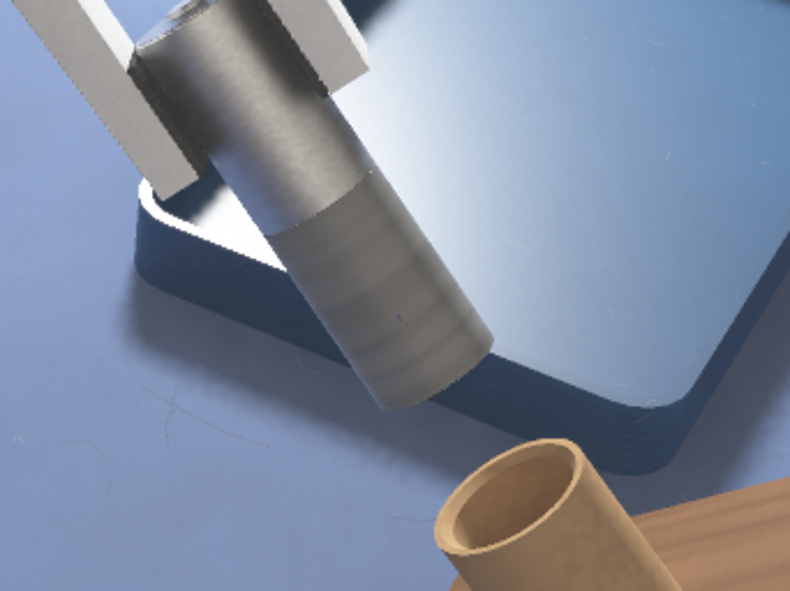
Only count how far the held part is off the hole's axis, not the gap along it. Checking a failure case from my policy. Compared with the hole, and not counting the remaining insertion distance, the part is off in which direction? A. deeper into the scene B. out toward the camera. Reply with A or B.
A
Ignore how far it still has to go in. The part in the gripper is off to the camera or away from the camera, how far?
Away from the camera, 2.8 mm.
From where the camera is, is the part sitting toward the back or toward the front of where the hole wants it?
back
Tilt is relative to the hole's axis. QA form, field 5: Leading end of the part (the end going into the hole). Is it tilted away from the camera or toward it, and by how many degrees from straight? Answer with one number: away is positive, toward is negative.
-9°
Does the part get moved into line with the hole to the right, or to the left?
left
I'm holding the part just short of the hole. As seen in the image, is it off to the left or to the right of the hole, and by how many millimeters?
To the right, 2.5 mm
